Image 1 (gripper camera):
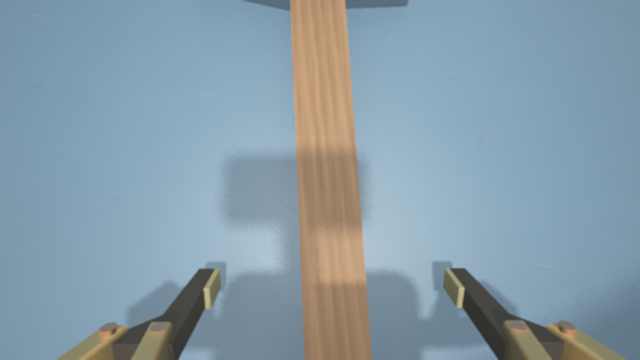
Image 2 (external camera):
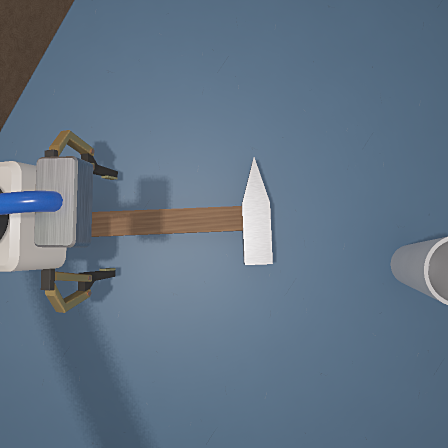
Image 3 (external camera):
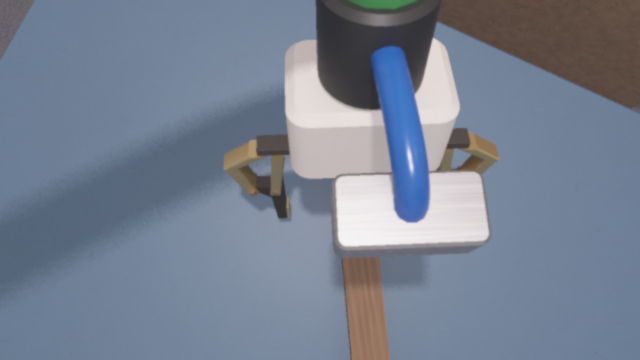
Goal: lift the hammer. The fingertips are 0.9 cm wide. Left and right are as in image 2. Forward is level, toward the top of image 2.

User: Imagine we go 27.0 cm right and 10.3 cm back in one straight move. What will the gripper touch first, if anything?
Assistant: The hammer
